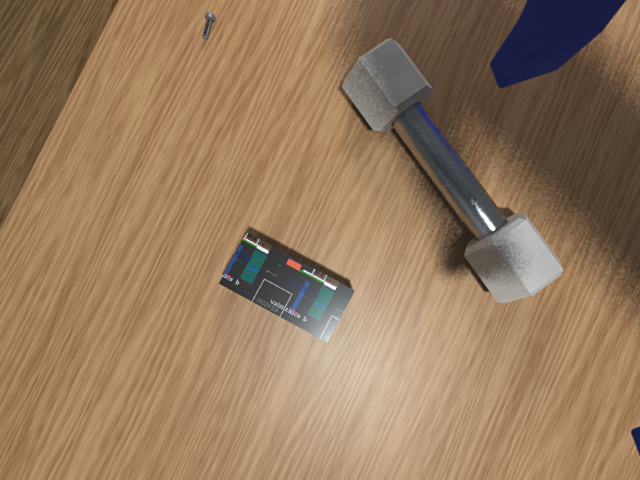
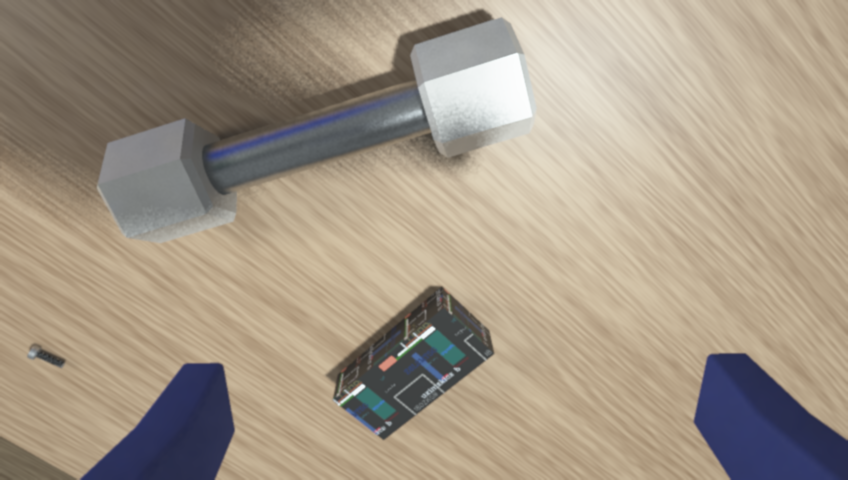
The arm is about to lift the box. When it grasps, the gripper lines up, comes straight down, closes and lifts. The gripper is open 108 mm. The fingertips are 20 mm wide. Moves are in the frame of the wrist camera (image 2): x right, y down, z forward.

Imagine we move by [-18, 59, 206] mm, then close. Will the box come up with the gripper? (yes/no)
no

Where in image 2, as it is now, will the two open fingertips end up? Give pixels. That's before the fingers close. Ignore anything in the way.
[316, 403] and [502, 400]
